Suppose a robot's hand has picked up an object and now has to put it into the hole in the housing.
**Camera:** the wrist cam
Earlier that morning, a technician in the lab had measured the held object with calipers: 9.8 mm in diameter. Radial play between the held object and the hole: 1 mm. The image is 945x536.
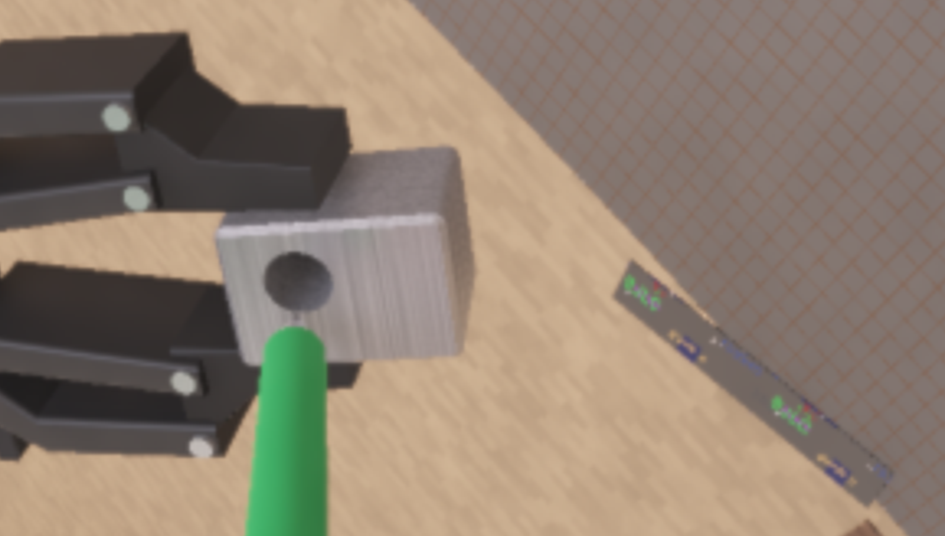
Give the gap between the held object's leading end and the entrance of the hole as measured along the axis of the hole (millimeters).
0.3 mm

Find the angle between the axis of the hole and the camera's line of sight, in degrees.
34°

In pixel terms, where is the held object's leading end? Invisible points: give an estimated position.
(296, 317)

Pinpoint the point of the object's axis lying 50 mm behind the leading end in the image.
(291, 434)

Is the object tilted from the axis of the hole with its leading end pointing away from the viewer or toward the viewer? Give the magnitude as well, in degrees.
Away, 17°

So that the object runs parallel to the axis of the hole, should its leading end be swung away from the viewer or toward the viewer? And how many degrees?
Toward, 17°

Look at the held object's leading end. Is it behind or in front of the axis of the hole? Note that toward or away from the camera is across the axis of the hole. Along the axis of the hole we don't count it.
Behind

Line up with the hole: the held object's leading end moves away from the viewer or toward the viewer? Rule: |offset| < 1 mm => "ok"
Toward

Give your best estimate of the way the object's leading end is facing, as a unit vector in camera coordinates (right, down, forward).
[0.03, -0.21, 0.98]

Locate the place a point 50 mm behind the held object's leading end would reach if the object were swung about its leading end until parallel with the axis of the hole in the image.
(228, 510)

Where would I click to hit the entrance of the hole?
(298, 282)

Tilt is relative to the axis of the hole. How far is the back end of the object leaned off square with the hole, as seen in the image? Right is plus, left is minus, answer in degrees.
5°

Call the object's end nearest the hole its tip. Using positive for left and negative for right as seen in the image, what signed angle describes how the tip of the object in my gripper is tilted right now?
5°

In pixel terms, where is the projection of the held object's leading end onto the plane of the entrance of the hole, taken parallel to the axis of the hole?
(296, 316)
